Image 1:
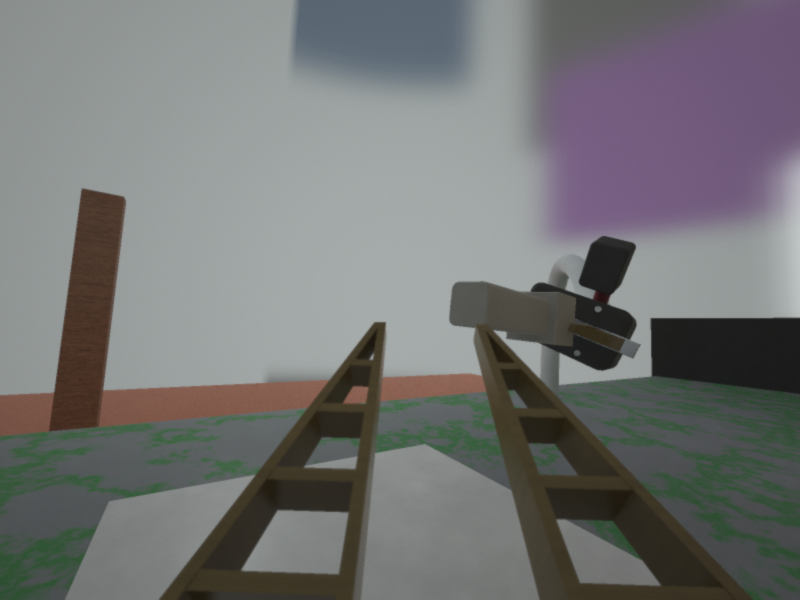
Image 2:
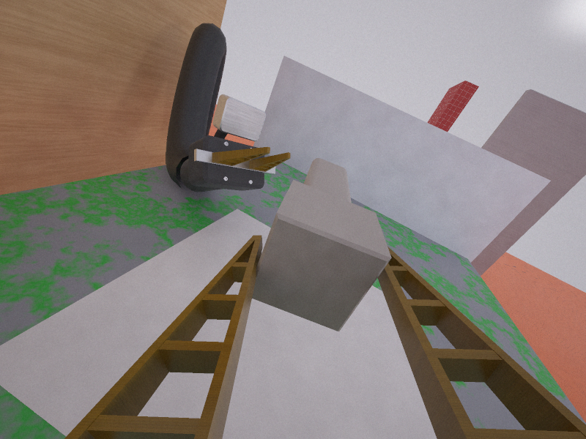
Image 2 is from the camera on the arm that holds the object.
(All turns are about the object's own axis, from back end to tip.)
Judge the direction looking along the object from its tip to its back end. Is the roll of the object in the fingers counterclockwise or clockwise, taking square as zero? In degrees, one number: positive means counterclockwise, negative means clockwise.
19.2
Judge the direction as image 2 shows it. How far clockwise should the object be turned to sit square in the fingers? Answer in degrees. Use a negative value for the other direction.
-19.2
